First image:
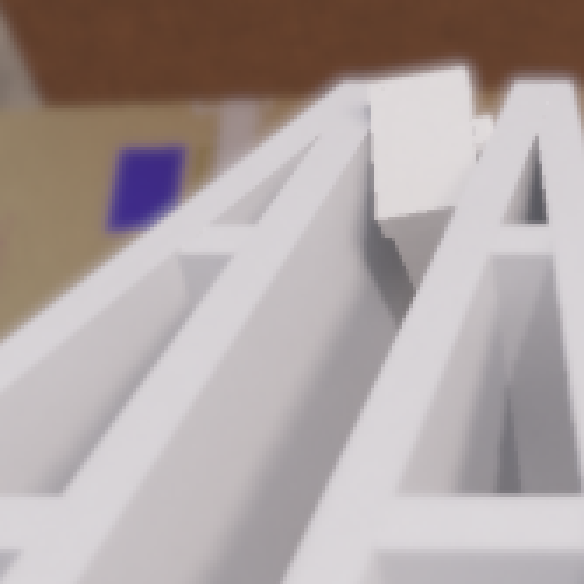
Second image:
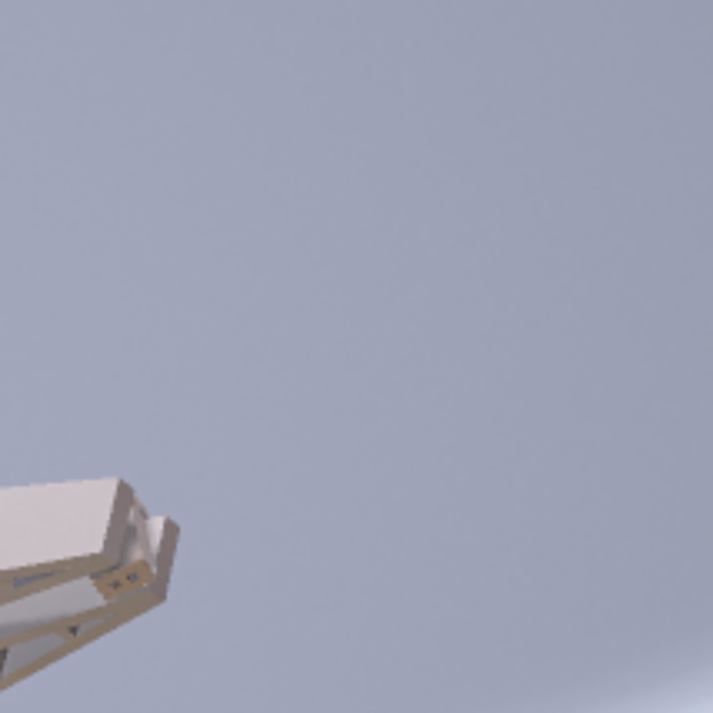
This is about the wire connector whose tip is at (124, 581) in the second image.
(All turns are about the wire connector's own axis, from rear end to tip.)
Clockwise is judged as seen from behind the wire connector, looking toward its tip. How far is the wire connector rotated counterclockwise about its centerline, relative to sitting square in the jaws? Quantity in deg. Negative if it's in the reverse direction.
+13

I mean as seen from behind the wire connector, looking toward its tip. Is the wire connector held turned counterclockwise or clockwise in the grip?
counterclockwise

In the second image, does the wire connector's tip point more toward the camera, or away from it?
toward
